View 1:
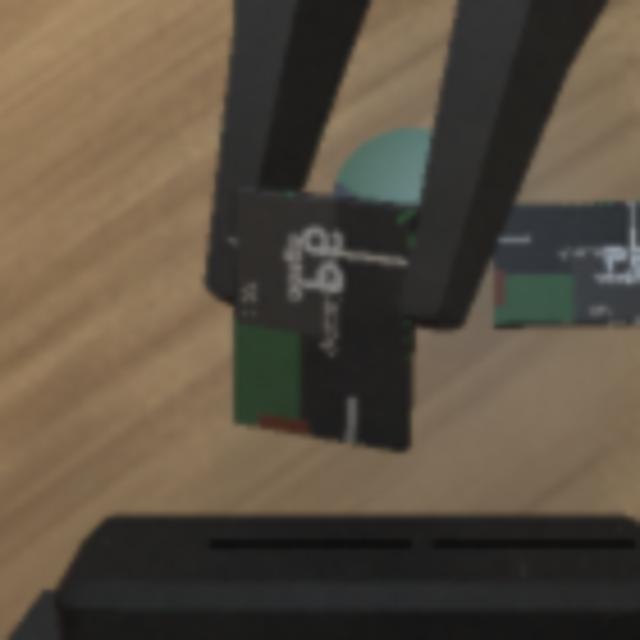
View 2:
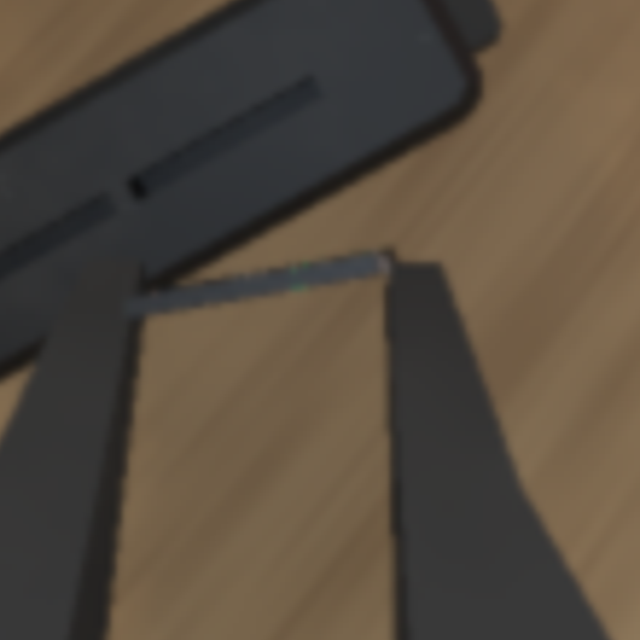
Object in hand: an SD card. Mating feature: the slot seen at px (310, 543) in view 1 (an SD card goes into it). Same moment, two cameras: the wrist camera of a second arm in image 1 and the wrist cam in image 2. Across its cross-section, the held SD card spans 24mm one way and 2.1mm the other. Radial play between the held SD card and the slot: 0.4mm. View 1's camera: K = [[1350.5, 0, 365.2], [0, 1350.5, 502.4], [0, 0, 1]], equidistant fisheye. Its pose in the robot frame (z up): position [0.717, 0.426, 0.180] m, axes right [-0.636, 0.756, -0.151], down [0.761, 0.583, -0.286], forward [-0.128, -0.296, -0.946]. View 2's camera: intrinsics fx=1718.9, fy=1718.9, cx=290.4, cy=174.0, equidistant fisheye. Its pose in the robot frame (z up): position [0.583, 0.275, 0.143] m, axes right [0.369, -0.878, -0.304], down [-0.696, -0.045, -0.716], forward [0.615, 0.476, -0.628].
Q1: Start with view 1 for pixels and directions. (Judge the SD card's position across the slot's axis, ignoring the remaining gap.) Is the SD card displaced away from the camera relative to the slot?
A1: Yes
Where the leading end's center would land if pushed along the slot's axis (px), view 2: [292, 268]
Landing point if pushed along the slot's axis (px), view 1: [322, 493]
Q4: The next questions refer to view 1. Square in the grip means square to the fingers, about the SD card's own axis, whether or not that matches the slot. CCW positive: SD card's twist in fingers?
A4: +11°
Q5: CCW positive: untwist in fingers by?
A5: -11°
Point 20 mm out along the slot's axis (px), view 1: [305, 383]
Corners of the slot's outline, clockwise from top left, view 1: [210, 538], [412, 538], [412, 548], [207, 547]
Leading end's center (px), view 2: [289, 274]
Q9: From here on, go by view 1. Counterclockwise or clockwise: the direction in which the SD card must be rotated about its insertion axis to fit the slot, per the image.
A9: counterclockwise
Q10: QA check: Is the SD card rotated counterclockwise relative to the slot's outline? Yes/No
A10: No
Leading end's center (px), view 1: [321, 436]
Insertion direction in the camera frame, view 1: [0.01, 0.93, 0.36]
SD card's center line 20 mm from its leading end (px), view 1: [322, 289]
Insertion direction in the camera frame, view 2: [0.04, -0.04, 1.00]
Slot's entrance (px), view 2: [223, 138]
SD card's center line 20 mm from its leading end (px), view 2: [266, 282]
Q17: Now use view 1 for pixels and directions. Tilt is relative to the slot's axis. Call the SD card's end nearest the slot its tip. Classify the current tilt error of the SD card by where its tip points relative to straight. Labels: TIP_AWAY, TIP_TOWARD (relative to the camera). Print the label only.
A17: TIP_AWAY
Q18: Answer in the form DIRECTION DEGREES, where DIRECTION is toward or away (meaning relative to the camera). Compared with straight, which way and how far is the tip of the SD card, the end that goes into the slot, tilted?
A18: away 5
